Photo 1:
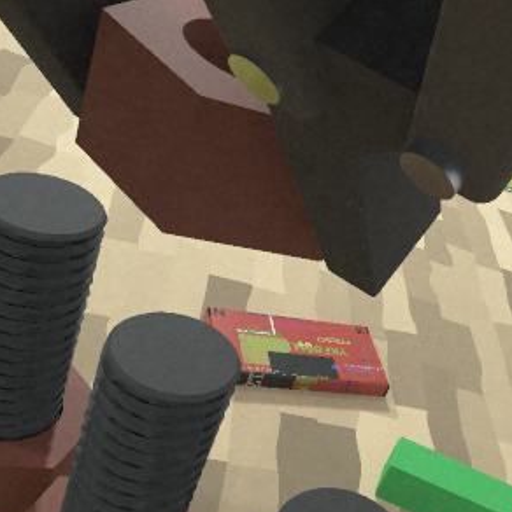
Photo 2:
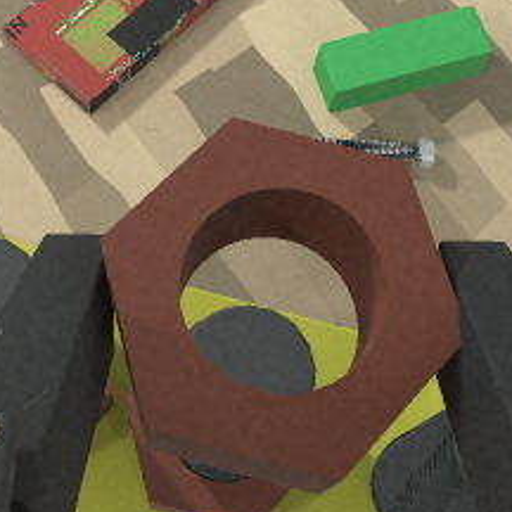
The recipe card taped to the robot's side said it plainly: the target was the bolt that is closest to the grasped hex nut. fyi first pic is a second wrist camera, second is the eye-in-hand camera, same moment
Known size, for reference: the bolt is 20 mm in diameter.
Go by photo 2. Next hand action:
It's lined up and straight, so push it straight on.
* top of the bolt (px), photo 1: [176, 351]
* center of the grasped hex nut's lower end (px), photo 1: [231, 179]
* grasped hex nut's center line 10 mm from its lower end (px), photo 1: [253, 110]
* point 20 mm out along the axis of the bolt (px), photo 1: [211, 242]
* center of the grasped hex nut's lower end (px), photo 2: [267, 325]
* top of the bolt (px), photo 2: [246, 373]
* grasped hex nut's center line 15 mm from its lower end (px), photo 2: [281, 291]
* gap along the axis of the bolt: 30 mm
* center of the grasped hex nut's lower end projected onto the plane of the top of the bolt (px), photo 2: [246, 374]
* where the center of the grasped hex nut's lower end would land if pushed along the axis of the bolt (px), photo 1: [175, 351]
